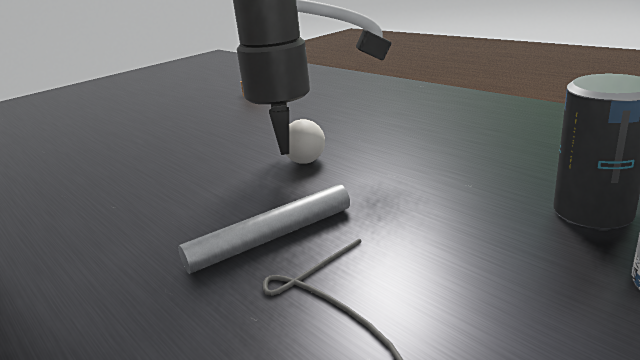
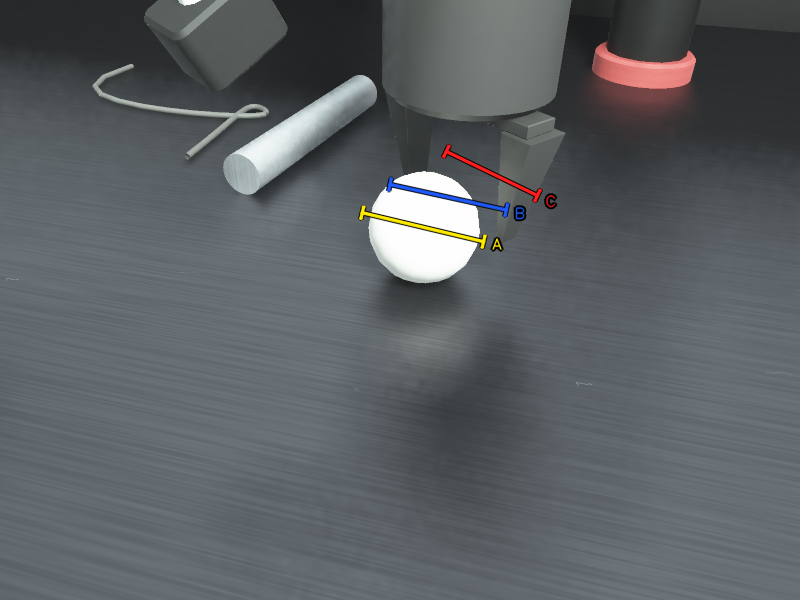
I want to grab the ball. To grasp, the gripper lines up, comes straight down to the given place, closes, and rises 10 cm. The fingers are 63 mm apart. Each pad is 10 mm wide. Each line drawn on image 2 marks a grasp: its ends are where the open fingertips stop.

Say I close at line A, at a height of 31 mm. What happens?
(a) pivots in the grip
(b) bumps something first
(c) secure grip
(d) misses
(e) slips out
c
